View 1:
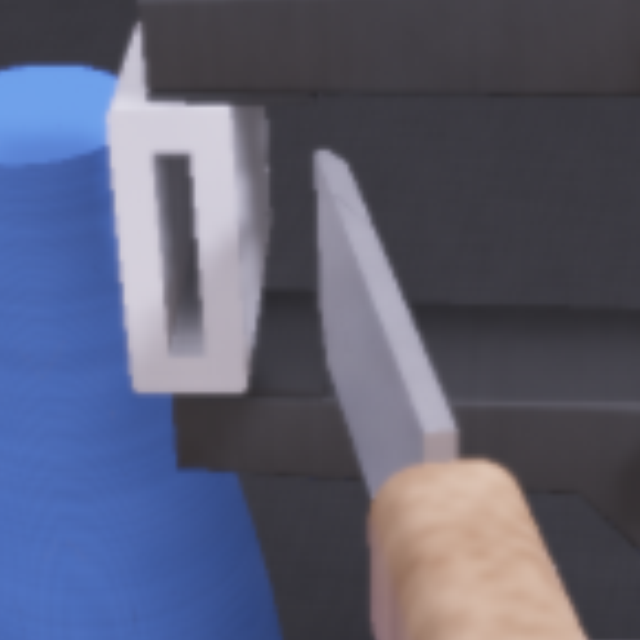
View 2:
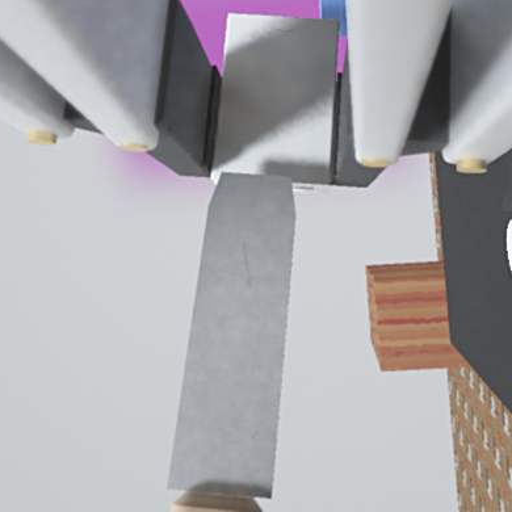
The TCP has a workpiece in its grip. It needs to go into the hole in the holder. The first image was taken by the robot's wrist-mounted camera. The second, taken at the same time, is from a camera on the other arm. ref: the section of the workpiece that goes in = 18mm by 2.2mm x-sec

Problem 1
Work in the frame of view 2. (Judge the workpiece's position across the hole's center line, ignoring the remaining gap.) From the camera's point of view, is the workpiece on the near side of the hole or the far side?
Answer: The near side.

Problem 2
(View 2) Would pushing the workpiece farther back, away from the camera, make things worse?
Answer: No

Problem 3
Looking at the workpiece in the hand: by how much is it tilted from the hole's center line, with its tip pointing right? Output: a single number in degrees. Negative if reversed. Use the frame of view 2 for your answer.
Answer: 1

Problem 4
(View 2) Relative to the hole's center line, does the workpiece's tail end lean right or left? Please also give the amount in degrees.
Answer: 1 degree left

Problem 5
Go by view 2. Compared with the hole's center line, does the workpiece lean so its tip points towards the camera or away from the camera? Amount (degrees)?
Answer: 10 degrees away

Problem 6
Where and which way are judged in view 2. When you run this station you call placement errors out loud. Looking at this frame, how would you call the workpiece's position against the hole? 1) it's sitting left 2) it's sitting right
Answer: 1

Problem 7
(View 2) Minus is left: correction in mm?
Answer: 3.5 mm
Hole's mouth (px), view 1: (179, 257)
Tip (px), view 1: (324, 232)
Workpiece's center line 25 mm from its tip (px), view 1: (366, 347)
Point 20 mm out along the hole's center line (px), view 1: (158, 353)
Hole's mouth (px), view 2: (271, 185)
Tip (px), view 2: (256, 175)
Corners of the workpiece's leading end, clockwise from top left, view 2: (221, 171), (291, 176), (291, 178), (222, 173)
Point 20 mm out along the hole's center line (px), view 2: (264, 275)
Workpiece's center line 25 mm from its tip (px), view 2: (242, 295)
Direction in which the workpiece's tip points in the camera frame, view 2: [0.08, -0.89, 0.44]
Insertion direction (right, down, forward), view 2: [0.07, -0.96, 0.28]
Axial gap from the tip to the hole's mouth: 0.3 mm
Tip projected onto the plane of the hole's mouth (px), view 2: (256, 173)
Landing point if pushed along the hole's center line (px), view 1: (324, 231)

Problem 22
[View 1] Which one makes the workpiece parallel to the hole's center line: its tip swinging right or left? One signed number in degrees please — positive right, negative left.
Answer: 10

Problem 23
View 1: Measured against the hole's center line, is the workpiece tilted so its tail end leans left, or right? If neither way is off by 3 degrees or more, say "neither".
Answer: Right

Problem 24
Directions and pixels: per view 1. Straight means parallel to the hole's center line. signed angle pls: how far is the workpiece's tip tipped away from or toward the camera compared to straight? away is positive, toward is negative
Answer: +3°

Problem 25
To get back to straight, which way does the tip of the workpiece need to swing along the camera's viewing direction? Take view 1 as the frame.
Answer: Toward the camera
